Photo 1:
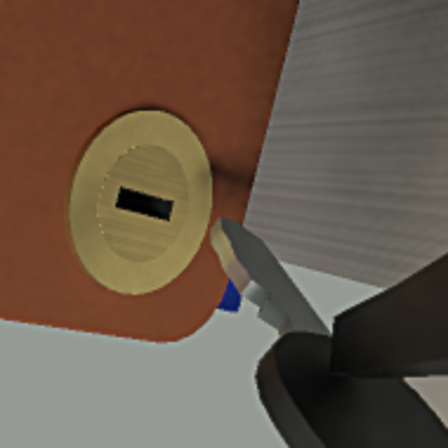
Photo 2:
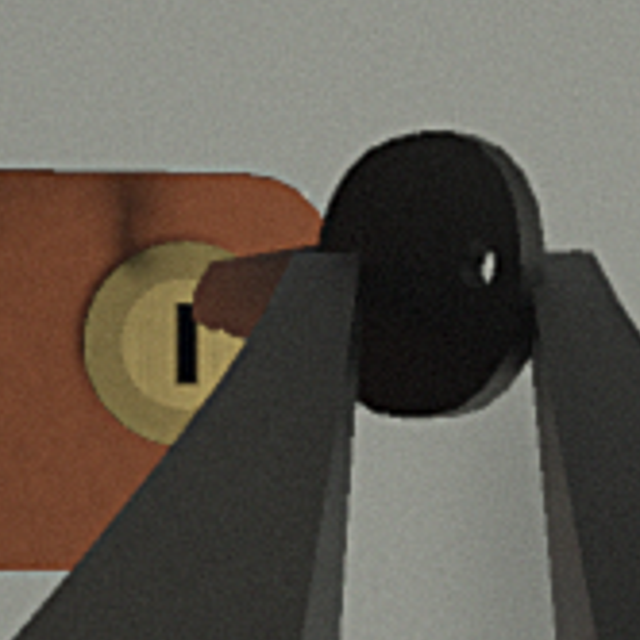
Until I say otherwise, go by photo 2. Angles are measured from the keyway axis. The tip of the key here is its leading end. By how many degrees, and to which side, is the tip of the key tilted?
31.6° to the left
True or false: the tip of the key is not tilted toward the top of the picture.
True
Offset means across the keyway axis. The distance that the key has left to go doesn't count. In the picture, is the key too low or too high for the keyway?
It's too high in the picture.
